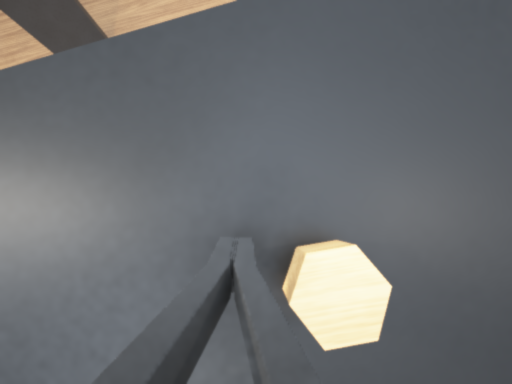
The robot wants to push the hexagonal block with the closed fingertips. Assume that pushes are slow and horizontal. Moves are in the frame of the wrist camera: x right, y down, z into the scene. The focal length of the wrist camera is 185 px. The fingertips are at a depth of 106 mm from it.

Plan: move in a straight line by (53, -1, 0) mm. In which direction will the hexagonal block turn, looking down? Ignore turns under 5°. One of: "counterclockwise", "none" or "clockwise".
clockwise
